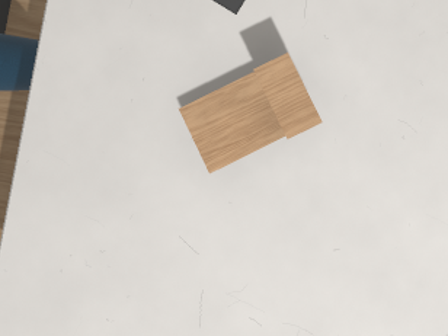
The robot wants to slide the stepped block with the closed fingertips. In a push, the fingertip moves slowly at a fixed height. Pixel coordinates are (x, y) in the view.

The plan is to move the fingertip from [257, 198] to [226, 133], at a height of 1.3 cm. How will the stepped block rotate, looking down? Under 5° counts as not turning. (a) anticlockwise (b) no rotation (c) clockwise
c

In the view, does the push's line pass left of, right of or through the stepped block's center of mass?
Left of it

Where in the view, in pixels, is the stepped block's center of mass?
[265, 106]

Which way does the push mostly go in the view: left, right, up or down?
up
